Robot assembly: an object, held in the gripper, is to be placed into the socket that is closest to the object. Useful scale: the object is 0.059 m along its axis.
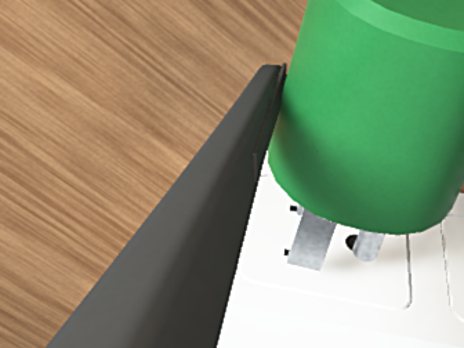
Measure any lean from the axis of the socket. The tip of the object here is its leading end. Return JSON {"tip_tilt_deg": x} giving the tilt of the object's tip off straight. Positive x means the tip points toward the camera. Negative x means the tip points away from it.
{"tip_tilt_deg": -3.0}

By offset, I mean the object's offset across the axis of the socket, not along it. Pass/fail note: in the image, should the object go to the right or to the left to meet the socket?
To the left

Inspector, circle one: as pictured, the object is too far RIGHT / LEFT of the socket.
Right

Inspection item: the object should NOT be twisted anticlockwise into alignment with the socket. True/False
False

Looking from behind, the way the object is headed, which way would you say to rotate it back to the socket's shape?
Counterclockwise.

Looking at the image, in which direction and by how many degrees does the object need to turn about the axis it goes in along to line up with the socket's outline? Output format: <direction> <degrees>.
counterclockwise 2.8

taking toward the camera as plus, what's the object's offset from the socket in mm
+6.1 mm

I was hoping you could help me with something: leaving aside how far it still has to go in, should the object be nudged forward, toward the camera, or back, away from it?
back

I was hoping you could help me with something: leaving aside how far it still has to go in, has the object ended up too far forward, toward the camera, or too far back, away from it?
forward
